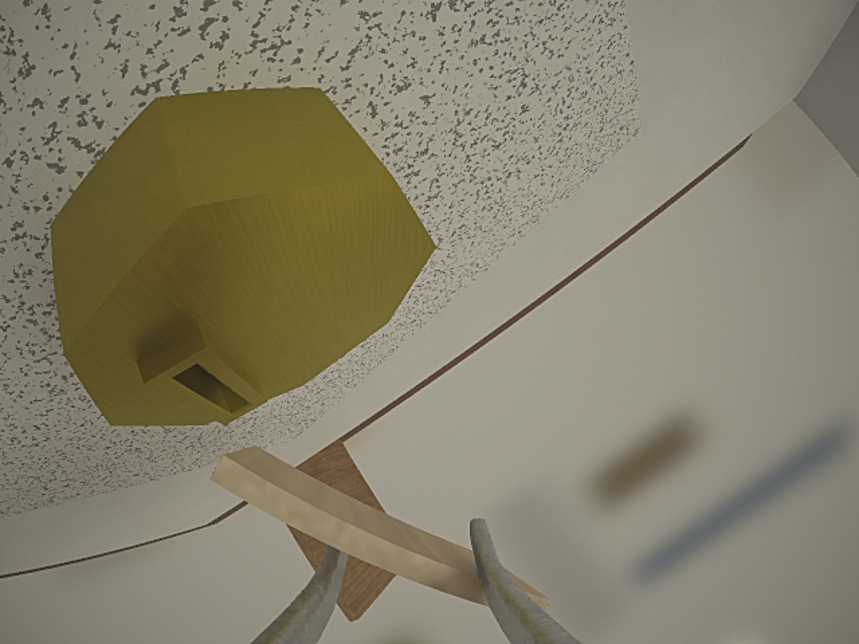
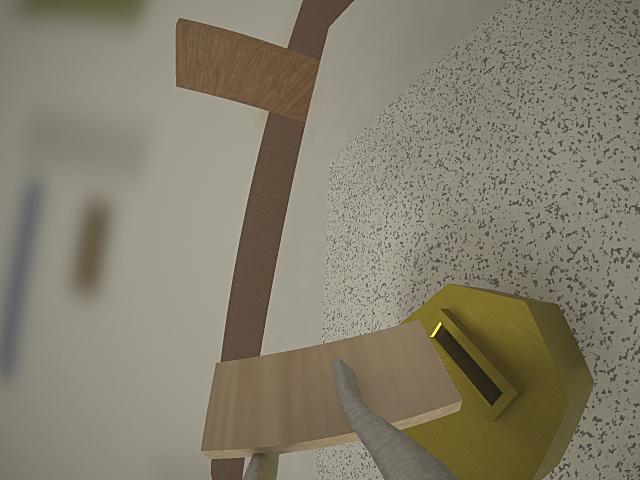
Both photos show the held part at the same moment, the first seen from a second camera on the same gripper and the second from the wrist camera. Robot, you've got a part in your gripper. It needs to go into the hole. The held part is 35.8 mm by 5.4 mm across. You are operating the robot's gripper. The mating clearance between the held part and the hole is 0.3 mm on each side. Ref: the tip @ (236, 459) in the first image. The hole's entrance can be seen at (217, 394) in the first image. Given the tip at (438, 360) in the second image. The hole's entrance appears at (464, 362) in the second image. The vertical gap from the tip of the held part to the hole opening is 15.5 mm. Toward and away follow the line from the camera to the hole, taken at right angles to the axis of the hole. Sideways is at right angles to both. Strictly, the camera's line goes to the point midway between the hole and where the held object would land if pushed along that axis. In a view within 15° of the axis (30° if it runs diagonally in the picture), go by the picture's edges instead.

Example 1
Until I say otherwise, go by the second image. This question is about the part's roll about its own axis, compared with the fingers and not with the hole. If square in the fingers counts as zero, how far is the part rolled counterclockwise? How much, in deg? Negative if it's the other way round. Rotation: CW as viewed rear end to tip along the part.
-23

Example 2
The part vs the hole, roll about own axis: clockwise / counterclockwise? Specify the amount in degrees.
1° counterclockwise

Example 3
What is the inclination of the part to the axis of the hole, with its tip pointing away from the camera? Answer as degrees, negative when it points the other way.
-32

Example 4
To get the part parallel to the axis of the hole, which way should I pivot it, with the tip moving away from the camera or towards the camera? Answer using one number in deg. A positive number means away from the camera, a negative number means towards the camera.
+32

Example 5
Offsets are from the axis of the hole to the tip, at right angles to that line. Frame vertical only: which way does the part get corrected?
Toward the bottom

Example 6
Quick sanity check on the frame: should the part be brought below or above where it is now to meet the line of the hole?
Below

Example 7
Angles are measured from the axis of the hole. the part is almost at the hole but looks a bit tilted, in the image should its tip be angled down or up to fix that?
its tip should be angled down.

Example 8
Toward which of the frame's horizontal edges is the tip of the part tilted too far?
Toward the top edge

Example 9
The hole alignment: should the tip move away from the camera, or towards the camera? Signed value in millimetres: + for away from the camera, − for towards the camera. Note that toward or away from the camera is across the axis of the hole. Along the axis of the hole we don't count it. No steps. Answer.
+1.8

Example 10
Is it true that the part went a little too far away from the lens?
No
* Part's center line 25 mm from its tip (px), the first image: (334, 513)
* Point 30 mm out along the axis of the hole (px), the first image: (275, 512)
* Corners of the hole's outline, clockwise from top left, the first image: (171, 379), (196, 365), (251, 405), (232, 415)
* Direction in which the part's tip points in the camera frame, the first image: [-0.87, -0.49, -0.10]
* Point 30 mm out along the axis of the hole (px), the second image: (400, 369)
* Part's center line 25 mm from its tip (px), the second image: (360, 383)
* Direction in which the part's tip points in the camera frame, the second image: [0.97, -0.22, 0.01]
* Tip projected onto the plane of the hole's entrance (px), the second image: (467, 357)
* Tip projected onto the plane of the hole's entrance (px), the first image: (208, 399)
